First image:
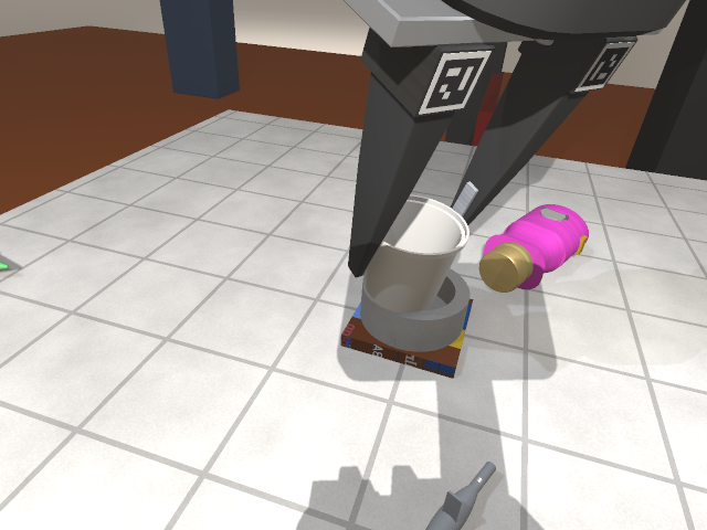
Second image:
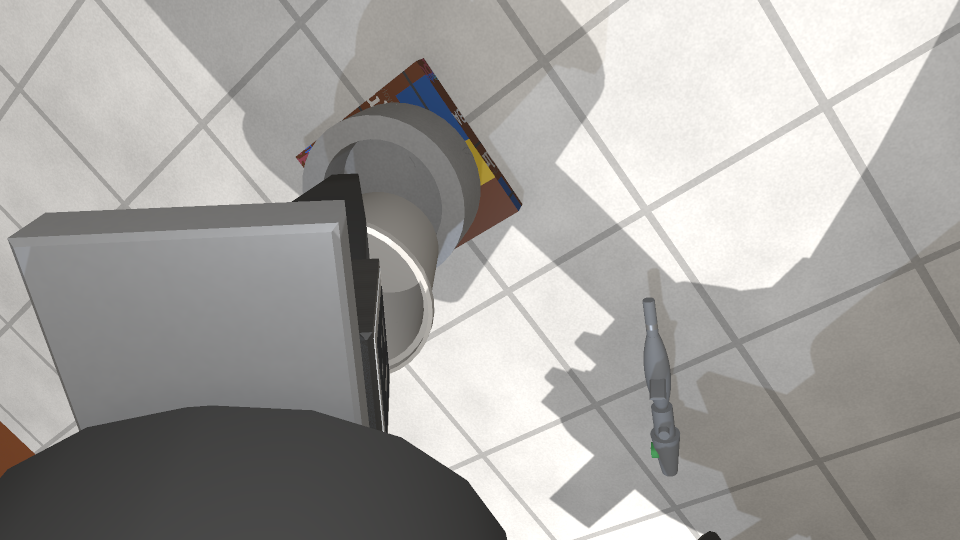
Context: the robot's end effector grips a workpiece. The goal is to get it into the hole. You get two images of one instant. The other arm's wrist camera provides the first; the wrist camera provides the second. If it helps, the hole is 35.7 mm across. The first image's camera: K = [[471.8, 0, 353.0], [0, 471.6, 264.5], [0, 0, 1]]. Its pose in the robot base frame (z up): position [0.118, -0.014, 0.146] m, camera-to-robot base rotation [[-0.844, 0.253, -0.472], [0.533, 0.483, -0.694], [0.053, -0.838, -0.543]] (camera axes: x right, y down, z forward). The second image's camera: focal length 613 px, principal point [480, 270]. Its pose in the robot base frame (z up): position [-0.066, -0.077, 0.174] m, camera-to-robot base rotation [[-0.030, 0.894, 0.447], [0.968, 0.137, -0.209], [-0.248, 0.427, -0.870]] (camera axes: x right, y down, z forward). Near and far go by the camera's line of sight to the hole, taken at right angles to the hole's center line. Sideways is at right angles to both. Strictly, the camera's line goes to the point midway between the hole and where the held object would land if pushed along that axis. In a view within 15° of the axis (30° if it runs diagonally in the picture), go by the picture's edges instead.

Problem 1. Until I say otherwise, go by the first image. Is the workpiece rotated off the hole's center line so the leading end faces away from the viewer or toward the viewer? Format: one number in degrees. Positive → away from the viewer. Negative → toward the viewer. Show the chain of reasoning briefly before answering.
If it were straight, the workpiece would be seen about 55° from end-on
It's seen about 50° from end-on
Its rear end leans 55 - 50 = 5° toward the viewer, so its leading end points away from the viewer
Final answer: 5
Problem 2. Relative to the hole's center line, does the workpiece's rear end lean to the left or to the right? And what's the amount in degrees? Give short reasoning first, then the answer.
Leading end at [400, 287]
30 mm back along its center line: [413, 230]
If it were straight, that would be at [407, 226]
The difference has a component of 5.8 px to the right
At about 2.53 px/mm, that's 5.8 / 2.53 = 2.3 mm
Its rear end leans asin(2.3 / 30) = 4° that way, so its leading end points to the left
Final answer: 4 deg right
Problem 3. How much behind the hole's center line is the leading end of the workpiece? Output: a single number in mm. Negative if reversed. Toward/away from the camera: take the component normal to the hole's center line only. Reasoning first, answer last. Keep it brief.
The first image: leading end at [400, 287], hole at [415, 285]
The second image: leading end at [383, 244], hole at [381, 202]
Let g be the gap along the axis, d the offset away from the first image's camera, and s the offset to the right in the first image
s ≈ -6.8 mm
In the first image it looks -1.9 mm out along the axis: 0.82 g + 0.57 d + 0.01 s = -1.9
In the second image it looks 9.4 mm across the axis (down is positive): -1.0 d - 0.08 s = 9.4
Solving: g = 3.9 mm, d = -8.9 mm
Final answer: -8.9
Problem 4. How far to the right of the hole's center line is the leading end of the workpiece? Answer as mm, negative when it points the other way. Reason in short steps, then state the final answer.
Leading end at [400, 287], hole at [415, 285]
Gap along the axis ≈ 4.0 mm
Pushed straight in, it lands at [399, 295]
Its miss has a component of 15.4 px to the left
Scale that way ≈ 2.26 px/mm
Offset = 15.4 / 2.26 = 6.8 mm
Final answer: -6.8
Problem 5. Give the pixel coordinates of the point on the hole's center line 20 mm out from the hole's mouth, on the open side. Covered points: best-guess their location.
[421, 247]
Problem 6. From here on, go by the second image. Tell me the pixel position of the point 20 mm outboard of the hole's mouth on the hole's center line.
[350, 228]
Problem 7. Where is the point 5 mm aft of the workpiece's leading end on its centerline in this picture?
[378, 252]
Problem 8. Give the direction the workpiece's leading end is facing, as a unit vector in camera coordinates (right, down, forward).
[0.14, -0.44, 0.89]
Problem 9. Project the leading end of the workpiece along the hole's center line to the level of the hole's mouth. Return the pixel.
[389, 239]
